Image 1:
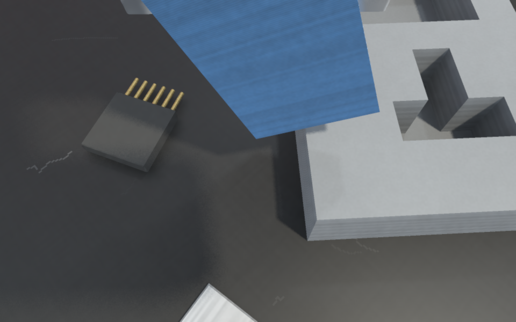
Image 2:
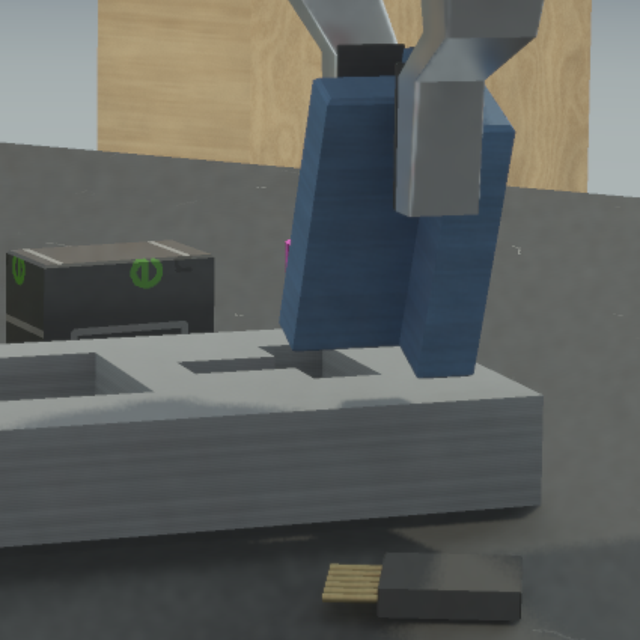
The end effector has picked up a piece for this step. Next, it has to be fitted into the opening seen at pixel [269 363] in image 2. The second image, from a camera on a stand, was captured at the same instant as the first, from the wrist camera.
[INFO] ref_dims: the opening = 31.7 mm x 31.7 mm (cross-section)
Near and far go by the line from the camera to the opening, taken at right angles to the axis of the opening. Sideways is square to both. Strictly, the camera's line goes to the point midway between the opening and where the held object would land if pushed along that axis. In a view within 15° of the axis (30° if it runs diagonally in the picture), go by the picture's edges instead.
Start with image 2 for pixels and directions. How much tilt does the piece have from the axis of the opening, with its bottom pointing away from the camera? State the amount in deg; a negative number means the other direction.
21
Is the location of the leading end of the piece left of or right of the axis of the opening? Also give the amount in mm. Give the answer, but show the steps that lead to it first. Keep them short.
Bottom at (366, 336), opening at (269, 363)
Gap along the axis ≈ 12.0 mm
Pushed straight in, it lands at (365, 405)
Its miss has a component of 96.7 px right
Scale that way ≈ 5.7 px/mm
Offset = 96.7 / 5.7 = 17.0 mm
Answer: right, 17.0 mm
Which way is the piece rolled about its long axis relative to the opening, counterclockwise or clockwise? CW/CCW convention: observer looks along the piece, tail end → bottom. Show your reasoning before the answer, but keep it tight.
Across its bottom, its midline runs from (289, 340) to (442, 332)
Matched to the opening, that would run from (290, 342) to (441, 331)
So it's rolled about 2° clockwise
Answer: clockwise
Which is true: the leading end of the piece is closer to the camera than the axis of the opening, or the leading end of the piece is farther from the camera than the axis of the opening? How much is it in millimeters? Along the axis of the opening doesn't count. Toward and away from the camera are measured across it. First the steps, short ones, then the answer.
Image 2: bottom at (366, 336), opening at (269, 363)
Image 1: bottom at (310, 78), opening at (445, 90)
Let g be the gap along the axis, d the offset away from image 2's camera, and s the offset to the right in image 2
s ≈ 17.0 mm
In image 2 it looks 4.6 mm out along the axis: 0.98 g + 0.19 d = 4.6
In image 1 it looks -27.6 mm across the axis (right is positive): 0.92 d + 0.38 s = -27.6
Solving: g = 11.9 mm, d = -37.0 mm
Answer: closer, 37.0 mm
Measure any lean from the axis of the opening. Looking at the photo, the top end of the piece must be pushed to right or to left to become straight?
left
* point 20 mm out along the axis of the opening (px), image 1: (484, 37)
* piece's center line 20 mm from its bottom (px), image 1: (284, 19)
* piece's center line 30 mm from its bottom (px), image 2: (390, 183)
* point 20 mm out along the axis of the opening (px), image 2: (270, 253)
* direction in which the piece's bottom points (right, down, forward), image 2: [-0.14, 0.88, 0.45]
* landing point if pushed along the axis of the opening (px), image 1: (305, 106)
